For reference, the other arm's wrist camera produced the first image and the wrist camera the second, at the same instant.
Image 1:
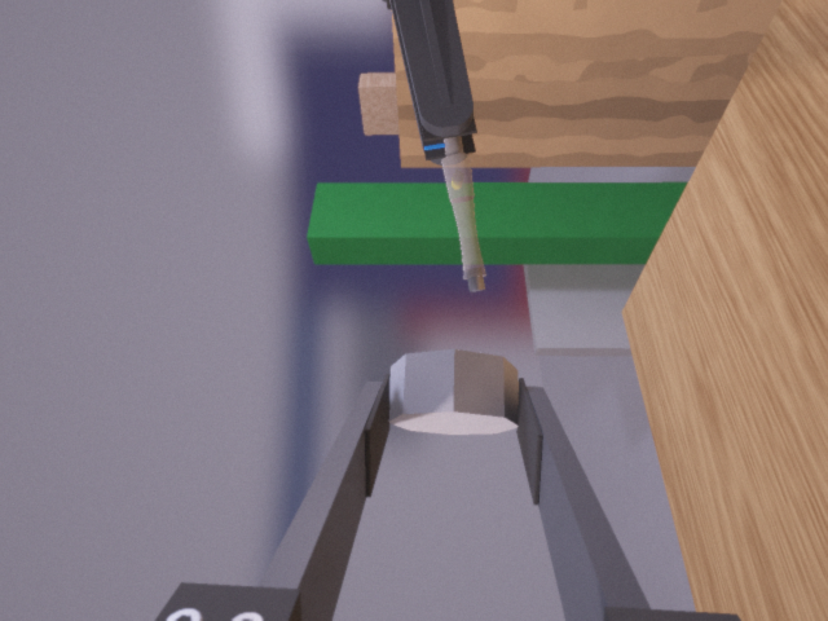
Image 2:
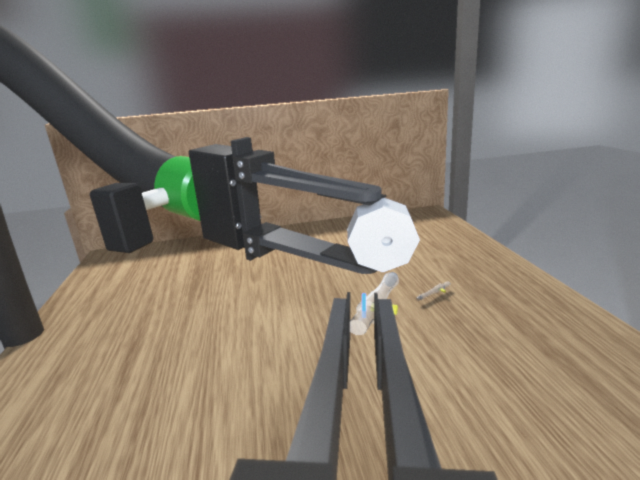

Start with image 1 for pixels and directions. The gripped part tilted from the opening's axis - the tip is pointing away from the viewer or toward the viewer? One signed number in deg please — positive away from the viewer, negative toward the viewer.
+20
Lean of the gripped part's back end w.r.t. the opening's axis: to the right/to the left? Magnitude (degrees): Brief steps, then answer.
Tip at (477, 290)
50 mm back along its center line: (454, 152)
If it were straight, that would be at (477, 172)
The difference has a component of 23.2 px to the left
At about 2.7 px/mm, that's 23.2 / 2.7 = 8.6 mm
Its back end leans asin(8.6 / 50) = 10° that way, so its tip points to the right
=> Left, 10°
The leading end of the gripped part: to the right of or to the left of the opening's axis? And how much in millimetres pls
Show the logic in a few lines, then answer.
Tip at (477, 290), opening at (455, 369)
Gap along the axis ≈ 29.0 mm
Pushed straight in, it lands at (477, 370)
Its miss has a component of 21.4 px to the right
Scale that way ≈ 3.03 px/mm
Offset = 21.4 / 3.03 = 7.1 mm
=> Right, 7.1 mm
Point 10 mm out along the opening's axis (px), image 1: (456, 341)
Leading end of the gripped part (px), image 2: (393, 277)
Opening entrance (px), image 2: (387, 241)
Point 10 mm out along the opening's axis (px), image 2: (389, 249)
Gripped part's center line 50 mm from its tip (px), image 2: (366, 314)
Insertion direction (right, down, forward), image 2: [0.03, -0.40, 0.91]
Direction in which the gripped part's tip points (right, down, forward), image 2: [0.37, -0.22, 0.90]
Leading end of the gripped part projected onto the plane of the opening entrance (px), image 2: (387, 252)
